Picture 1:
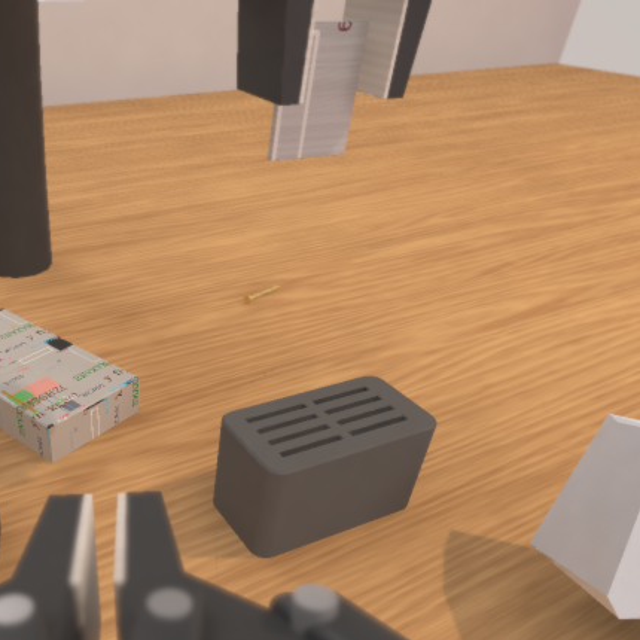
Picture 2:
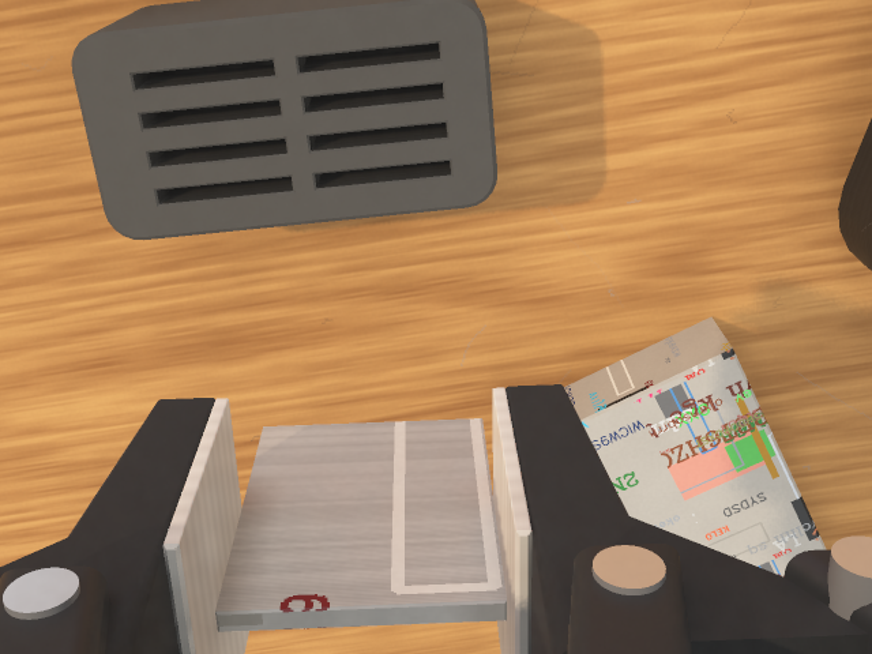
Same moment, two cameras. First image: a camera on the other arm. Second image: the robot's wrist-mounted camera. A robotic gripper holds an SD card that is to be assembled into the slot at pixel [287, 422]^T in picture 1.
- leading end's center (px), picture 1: [306, 157]
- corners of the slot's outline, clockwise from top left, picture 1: [255, 429], [313, 412], [318, 416], [260, 433]
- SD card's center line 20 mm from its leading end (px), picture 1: [318, 76]
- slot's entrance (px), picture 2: [378, 137]
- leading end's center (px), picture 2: [373, 430]
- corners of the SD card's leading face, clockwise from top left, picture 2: [263, 425], [482, 417], [482, 434], [265, 442]
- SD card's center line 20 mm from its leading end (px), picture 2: [367, 534]
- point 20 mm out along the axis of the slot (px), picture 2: [375, 166]
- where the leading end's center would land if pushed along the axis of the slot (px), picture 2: [387, 206]
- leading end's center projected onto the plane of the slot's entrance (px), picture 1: [267, 404]
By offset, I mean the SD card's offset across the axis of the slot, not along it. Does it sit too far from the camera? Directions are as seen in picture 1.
Yes.
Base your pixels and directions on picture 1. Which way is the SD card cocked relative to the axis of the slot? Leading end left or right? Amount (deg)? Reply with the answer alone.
0.0 deg
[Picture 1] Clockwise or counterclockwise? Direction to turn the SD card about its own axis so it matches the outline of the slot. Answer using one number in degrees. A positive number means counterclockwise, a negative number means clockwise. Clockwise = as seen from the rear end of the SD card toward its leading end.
3.8
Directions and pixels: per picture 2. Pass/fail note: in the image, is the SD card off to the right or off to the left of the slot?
Off to the right
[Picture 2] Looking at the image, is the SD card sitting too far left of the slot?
No
